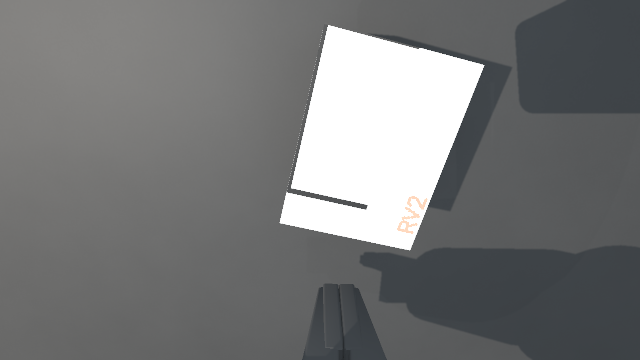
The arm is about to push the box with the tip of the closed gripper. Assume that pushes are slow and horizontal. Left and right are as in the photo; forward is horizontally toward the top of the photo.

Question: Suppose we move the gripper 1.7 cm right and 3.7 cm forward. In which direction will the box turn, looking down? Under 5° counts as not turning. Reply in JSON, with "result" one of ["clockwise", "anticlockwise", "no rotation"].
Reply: {"result": "anticlockwise"}

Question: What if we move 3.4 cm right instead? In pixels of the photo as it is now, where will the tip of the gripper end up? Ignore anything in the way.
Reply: (419, 290)

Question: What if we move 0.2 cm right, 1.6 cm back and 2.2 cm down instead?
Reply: (339, 286)
